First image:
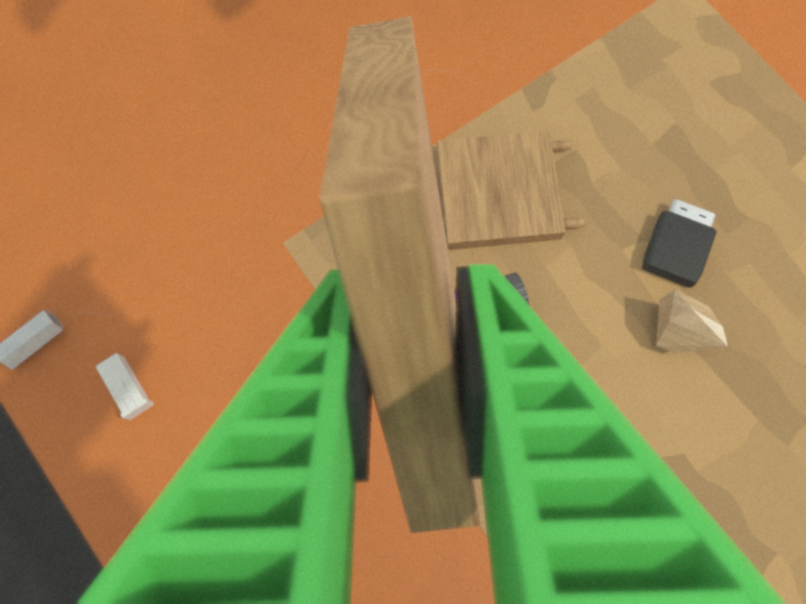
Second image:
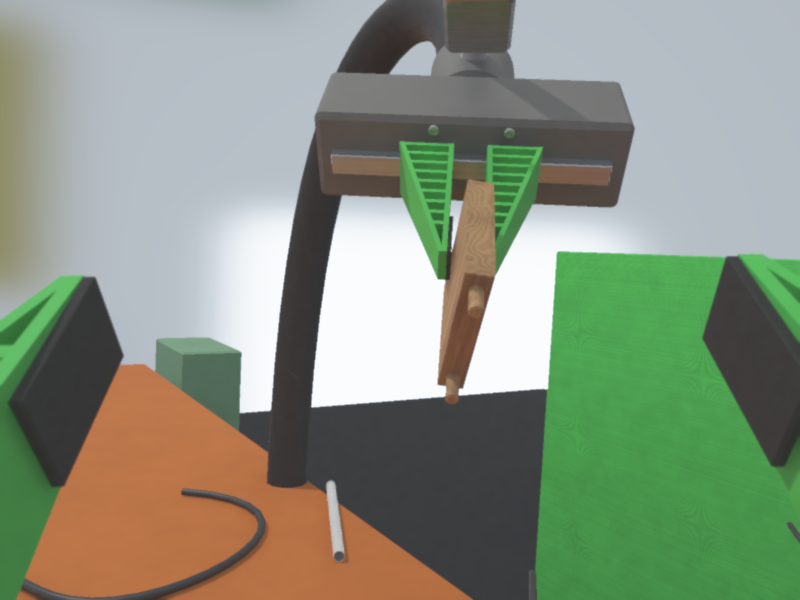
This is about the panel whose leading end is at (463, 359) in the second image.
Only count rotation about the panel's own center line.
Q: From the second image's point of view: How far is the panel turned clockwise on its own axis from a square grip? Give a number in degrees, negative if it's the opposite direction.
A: +8
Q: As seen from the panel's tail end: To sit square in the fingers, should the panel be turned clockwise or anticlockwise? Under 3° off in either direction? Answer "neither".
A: Clockwise
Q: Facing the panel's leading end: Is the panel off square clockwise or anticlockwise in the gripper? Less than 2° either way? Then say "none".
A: Clockwise
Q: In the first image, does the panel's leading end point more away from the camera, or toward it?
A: Away
